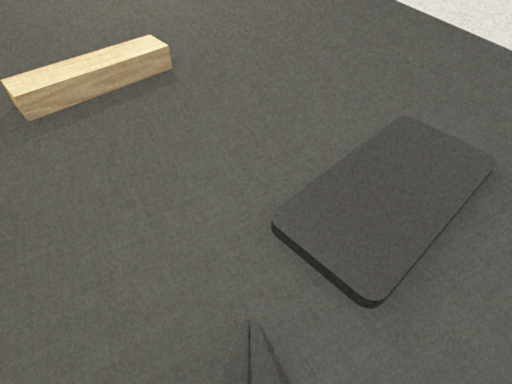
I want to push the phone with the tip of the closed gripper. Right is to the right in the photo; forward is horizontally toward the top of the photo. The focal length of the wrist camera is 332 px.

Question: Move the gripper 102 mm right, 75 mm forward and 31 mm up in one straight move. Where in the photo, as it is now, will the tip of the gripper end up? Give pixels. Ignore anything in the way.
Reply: (427, 173)

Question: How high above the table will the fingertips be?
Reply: 36 mm

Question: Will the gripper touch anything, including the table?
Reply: No.

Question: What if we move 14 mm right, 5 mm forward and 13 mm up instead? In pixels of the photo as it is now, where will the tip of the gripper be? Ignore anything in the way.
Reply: (280, 302)

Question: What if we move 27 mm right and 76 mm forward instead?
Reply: (293, 205)

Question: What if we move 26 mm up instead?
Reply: (249, 300)

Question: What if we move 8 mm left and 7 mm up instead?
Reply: (231, 317)
